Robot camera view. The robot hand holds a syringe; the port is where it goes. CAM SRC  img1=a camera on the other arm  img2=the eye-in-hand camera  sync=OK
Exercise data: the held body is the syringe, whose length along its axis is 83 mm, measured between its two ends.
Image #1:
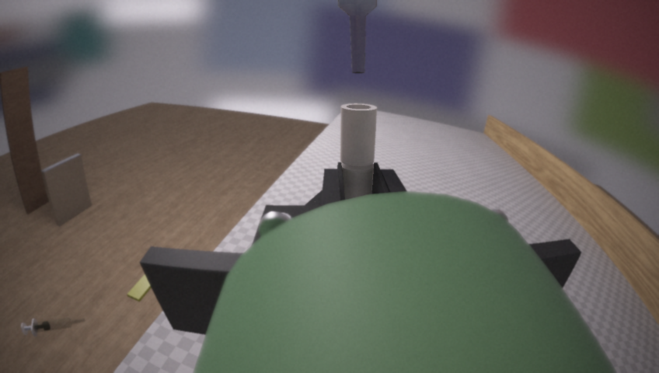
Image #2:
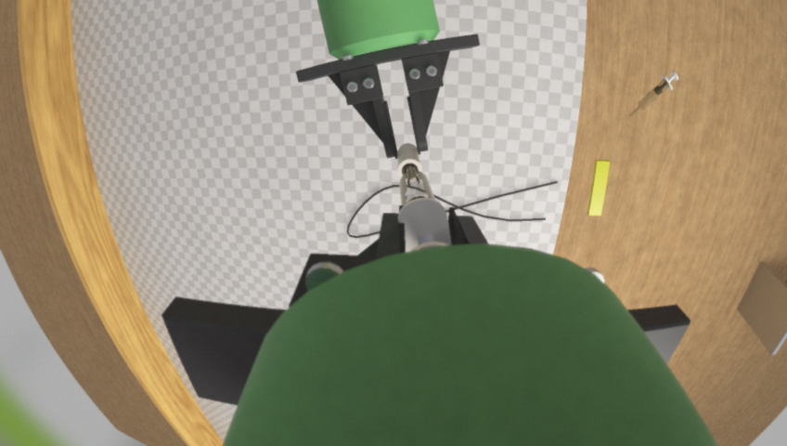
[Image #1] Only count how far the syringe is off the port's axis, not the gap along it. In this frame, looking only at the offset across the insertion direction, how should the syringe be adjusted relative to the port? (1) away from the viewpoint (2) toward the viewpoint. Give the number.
1
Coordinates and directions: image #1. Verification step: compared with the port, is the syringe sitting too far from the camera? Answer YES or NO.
NO
